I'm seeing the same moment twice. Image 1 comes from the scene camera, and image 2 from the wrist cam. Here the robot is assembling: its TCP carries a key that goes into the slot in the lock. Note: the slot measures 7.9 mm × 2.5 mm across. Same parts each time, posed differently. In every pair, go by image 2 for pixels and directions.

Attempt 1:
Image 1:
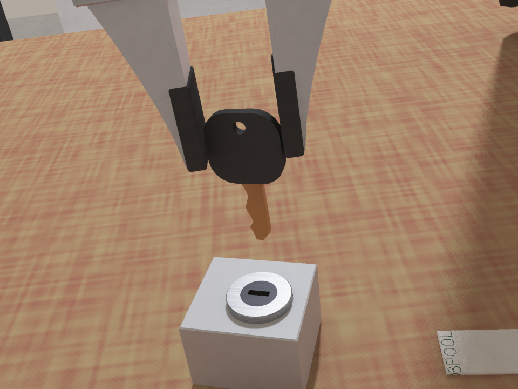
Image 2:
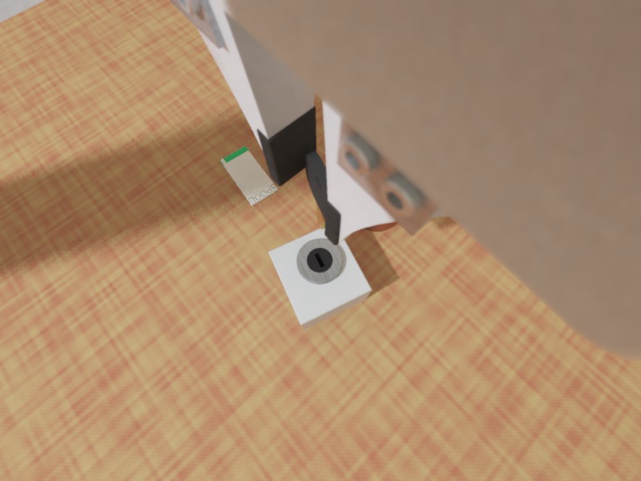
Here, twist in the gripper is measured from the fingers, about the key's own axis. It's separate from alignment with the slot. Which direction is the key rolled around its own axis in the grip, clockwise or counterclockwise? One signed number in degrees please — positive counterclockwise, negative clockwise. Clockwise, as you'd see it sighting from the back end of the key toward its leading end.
-18
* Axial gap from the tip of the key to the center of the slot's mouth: 28.4 mm

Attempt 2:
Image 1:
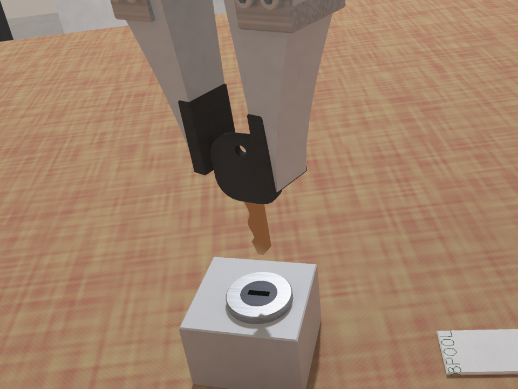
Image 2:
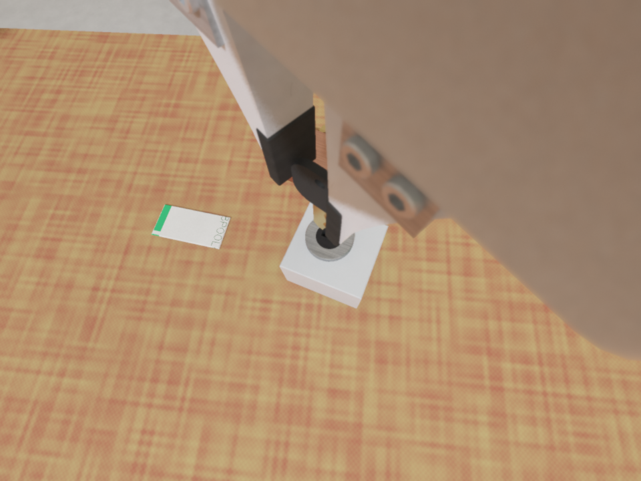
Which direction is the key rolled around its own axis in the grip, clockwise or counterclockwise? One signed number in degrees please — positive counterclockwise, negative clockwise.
12
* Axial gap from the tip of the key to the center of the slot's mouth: 16.2 mm

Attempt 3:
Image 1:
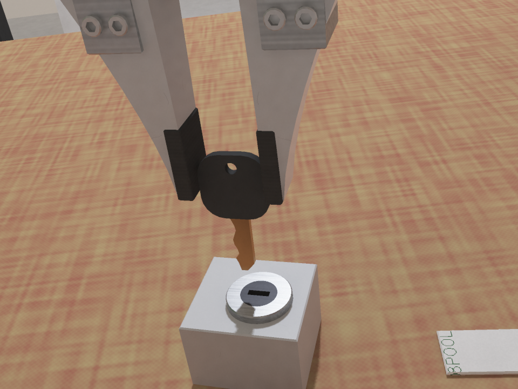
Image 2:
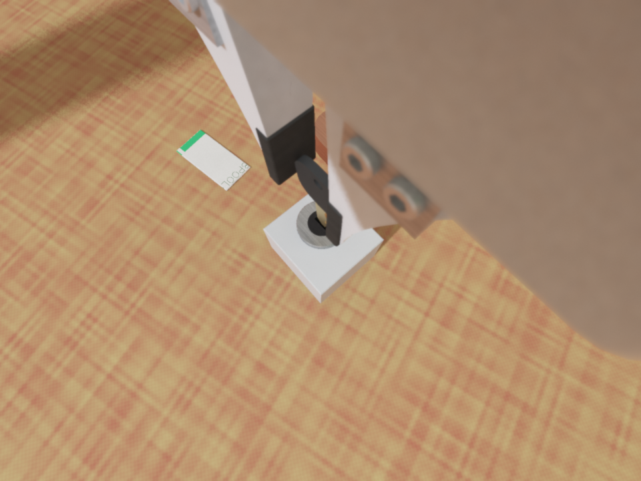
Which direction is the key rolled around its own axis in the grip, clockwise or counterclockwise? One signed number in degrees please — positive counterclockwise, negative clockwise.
0
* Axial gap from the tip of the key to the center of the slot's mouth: 9.5 mm

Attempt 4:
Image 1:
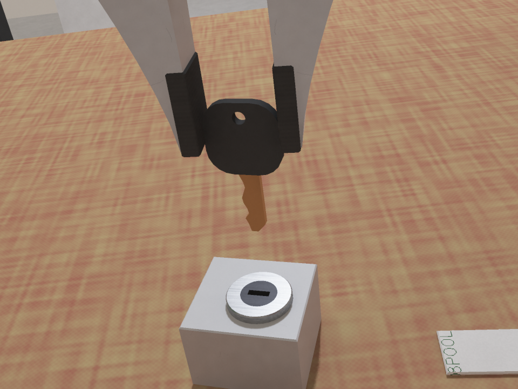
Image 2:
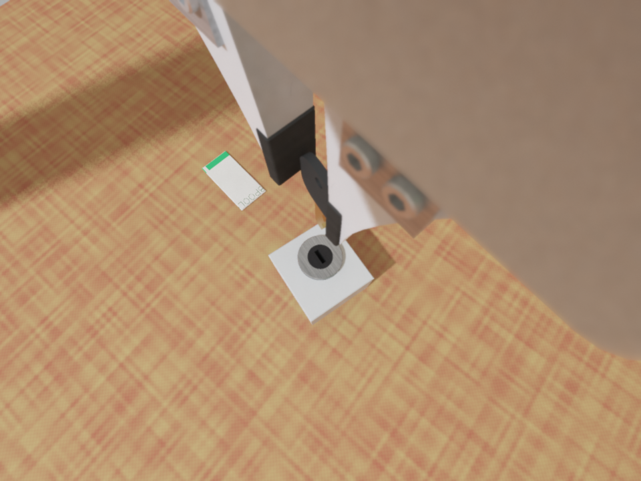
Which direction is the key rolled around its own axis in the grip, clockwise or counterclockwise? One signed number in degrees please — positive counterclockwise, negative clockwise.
-9
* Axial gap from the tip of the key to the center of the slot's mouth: 31.2 mm

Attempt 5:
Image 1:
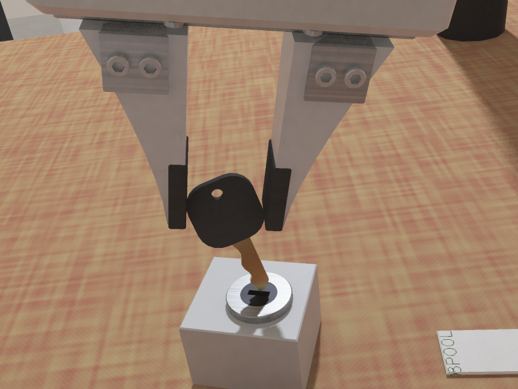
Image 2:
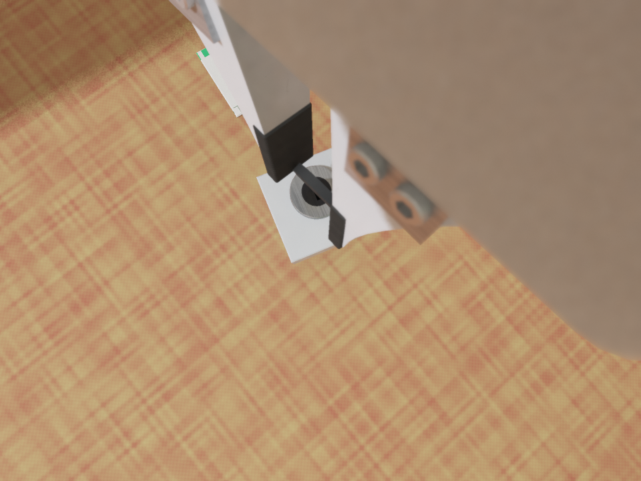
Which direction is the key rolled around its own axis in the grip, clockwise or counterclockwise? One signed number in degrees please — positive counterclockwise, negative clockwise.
2
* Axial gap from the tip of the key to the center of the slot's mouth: 1.5 mm
